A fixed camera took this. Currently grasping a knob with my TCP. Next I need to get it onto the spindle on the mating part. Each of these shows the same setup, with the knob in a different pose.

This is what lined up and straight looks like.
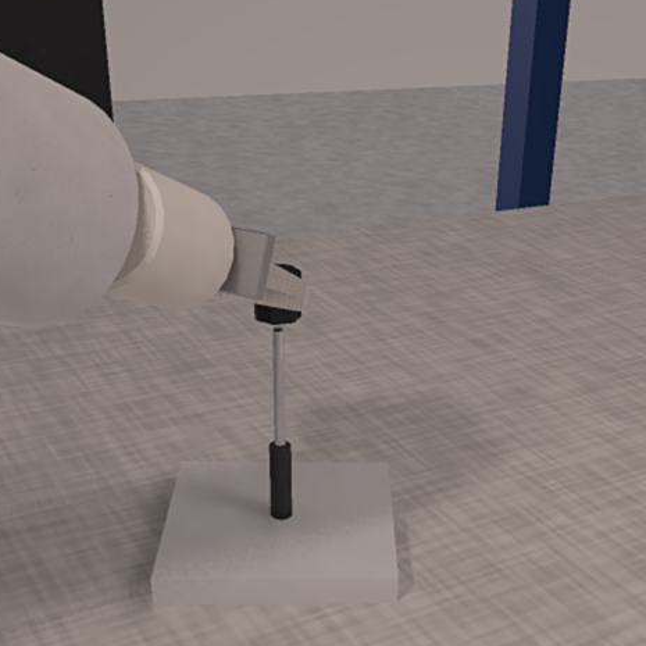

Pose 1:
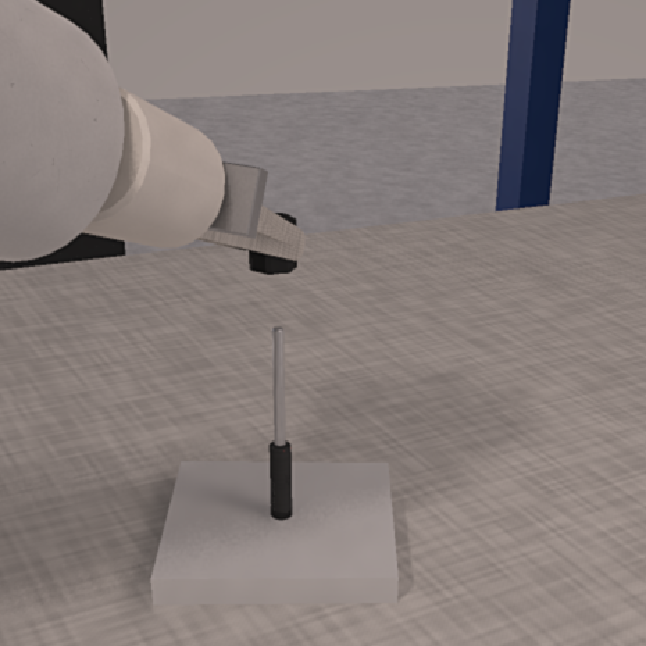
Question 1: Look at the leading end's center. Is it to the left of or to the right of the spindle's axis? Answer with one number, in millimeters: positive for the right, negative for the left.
-1.6
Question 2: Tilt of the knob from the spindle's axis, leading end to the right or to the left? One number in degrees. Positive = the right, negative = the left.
0
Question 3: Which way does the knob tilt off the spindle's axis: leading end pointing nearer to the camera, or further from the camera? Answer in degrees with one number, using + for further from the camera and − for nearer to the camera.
1
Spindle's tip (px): [277, 328]
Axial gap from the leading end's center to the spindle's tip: 29.0 mm

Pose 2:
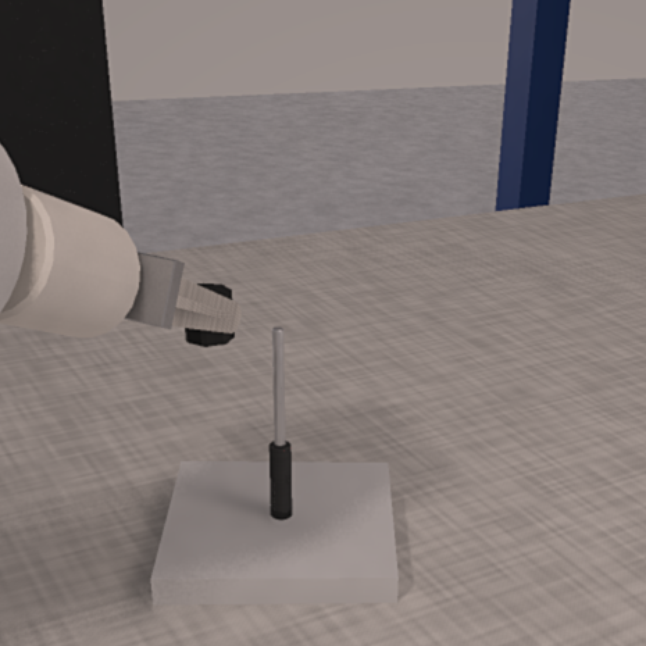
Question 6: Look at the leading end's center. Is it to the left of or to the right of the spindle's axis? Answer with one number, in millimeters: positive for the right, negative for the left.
-30.0
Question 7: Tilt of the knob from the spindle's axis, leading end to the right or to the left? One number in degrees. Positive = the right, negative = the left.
1
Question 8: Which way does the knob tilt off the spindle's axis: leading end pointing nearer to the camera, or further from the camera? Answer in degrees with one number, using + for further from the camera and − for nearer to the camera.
0
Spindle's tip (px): [277, 328]
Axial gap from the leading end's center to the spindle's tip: 1.1 mm

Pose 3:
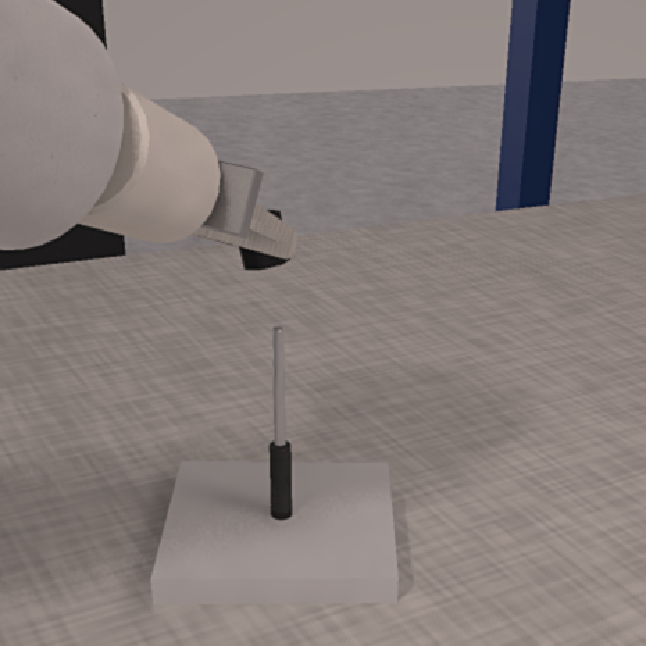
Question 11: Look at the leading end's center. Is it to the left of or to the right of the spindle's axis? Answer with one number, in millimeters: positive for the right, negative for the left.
-4.1
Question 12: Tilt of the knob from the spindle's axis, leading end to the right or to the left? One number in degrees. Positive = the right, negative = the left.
11
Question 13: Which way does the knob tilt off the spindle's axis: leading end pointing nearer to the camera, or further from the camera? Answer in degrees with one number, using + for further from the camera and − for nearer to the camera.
-6
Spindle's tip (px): [277, 328]
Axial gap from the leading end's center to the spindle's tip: 29.7 mm

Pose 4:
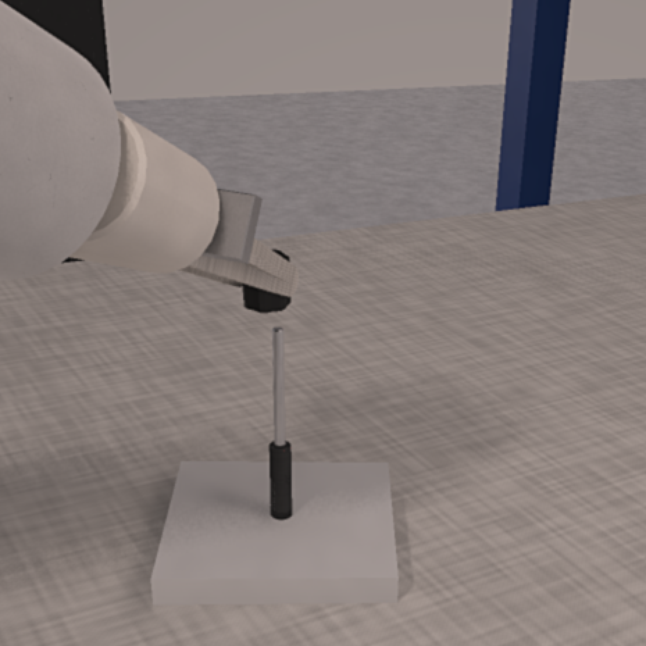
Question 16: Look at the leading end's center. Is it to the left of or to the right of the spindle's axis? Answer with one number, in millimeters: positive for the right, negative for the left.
-4.6
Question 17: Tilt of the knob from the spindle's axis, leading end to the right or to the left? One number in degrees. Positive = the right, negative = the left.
1
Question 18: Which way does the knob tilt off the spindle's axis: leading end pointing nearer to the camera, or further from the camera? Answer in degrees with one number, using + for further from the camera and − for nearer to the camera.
5
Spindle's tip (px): [277, 328]
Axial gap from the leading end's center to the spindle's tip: 12.7 mm
